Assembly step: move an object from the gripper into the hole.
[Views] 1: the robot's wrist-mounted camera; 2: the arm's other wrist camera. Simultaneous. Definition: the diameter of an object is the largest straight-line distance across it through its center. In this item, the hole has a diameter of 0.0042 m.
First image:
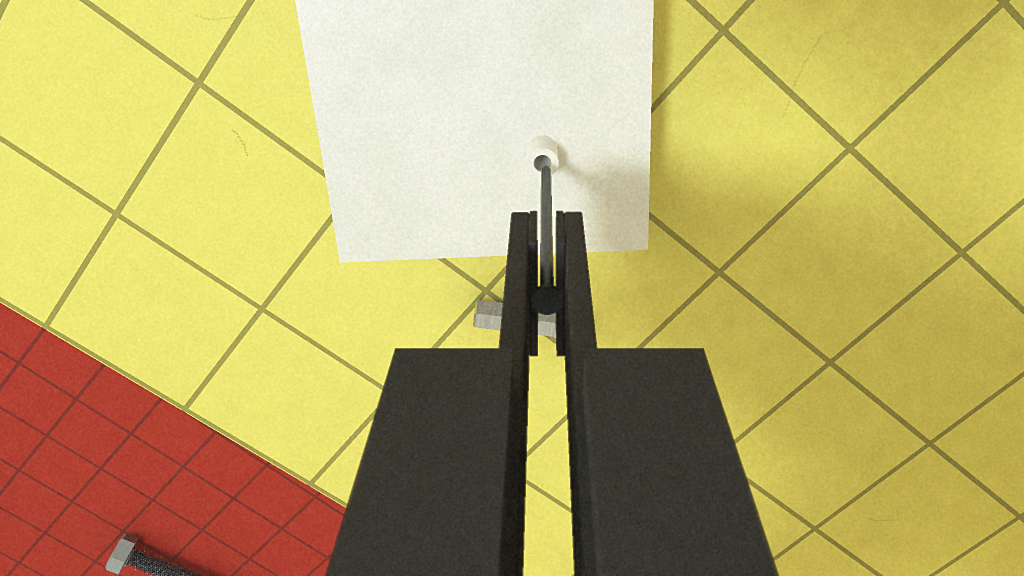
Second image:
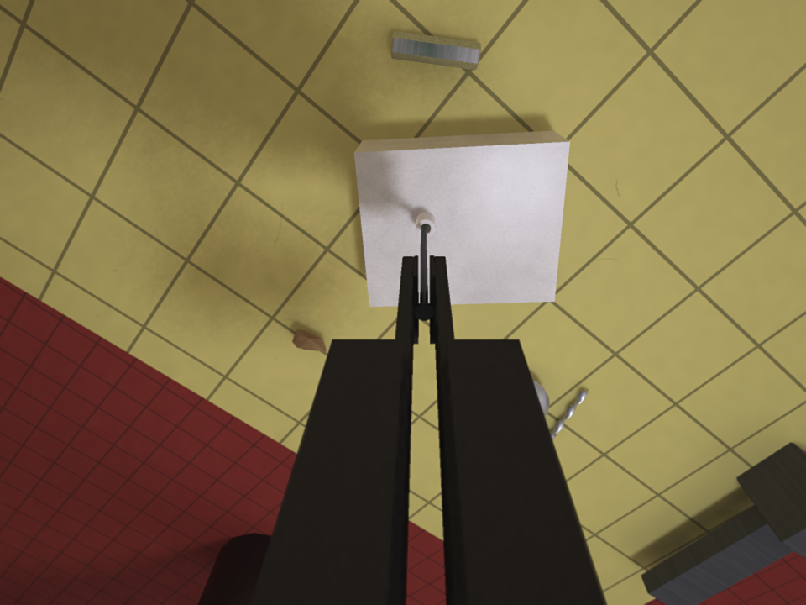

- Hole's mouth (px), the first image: (542,163)
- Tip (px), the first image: (545,166)
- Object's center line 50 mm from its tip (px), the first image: (546,254)
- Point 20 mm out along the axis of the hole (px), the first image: (543,193)
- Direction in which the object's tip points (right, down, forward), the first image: [0.03, -0.46, 0.89]
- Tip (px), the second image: (423,230)
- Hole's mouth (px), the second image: (425,228)
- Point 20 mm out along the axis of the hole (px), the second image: (425,246)
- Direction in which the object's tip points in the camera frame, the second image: [0.03, -0.46, 0.89]
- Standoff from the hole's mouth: 1.8 mm
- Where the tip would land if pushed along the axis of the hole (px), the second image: (423,228)
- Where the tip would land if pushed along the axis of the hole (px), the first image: (545,163)
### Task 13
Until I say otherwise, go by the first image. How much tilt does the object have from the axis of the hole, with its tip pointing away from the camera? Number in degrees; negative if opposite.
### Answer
0
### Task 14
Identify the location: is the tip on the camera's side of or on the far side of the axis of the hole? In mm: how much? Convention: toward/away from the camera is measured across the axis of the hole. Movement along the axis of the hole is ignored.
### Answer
0.0 mm
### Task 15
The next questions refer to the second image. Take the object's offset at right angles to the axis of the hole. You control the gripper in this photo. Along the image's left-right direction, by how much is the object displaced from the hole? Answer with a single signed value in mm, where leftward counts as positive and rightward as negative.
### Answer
+0.8 mm
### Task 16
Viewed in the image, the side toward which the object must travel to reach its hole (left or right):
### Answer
Right
